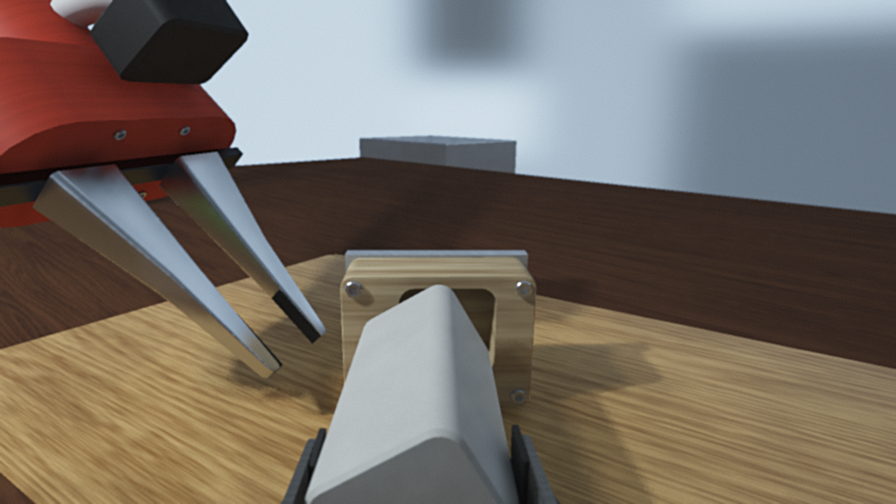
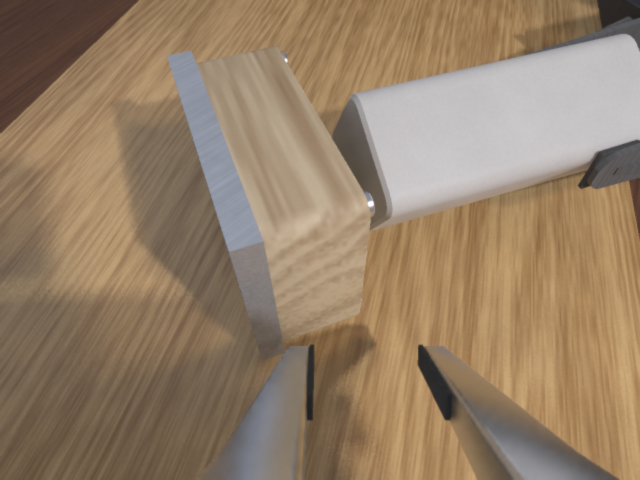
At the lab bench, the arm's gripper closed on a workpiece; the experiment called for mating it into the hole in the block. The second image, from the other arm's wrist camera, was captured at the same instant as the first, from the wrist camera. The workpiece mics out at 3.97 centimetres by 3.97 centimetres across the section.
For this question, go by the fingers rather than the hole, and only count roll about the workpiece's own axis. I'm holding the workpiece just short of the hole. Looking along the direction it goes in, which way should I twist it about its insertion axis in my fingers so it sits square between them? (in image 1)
Clockwise
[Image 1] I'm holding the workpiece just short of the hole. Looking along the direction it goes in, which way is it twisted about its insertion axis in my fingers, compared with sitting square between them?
Counterclockwise
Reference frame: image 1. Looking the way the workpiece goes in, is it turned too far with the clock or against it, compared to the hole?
Against it
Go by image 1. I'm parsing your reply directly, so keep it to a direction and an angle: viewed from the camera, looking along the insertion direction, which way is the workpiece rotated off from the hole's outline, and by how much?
counterclockwise 30°
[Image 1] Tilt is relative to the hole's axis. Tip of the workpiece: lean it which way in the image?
Left
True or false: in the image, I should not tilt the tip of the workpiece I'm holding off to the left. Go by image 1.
False
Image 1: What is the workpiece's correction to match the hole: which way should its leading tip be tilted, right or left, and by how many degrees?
Left, 2 degrees
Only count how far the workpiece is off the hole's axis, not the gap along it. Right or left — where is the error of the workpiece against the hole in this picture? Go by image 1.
Left
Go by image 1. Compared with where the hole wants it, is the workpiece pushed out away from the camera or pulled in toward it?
Pulled in
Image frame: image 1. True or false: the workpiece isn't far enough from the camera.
True
